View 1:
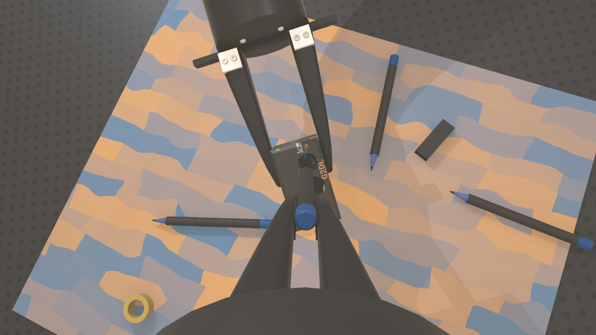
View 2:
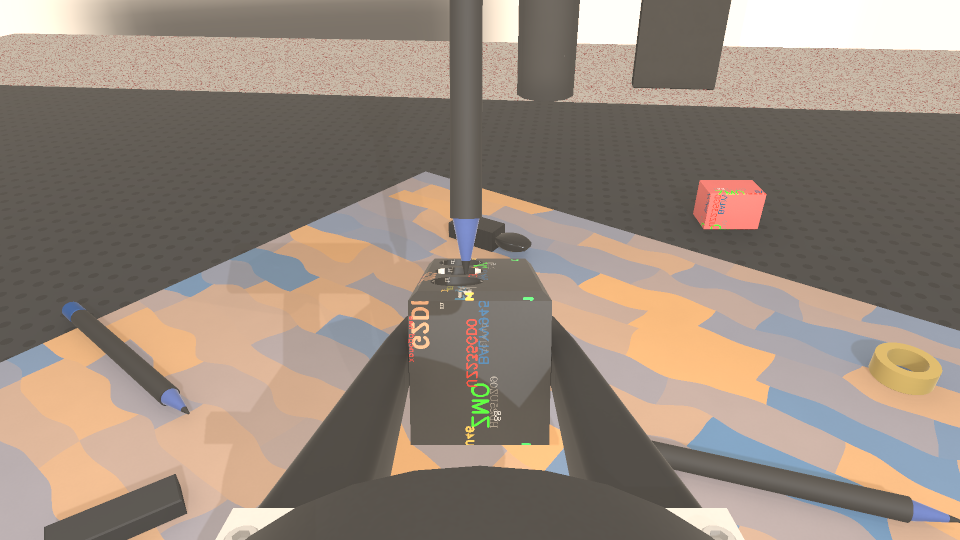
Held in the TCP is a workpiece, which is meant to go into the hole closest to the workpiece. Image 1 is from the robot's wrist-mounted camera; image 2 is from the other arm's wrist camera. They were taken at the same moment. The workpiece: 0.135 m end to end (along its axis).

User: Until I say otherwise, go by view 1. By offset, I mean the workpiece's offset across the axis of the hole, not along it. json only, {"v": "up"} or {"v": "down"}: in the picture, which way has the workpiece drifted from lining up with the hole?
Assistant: {"v": "down"}
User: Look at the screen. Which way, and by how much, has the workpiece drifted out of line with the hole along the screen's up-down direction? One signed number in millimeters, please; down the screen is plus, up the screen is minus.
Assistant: +4.4 mm
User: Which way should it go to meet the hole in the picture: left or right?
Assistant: Right
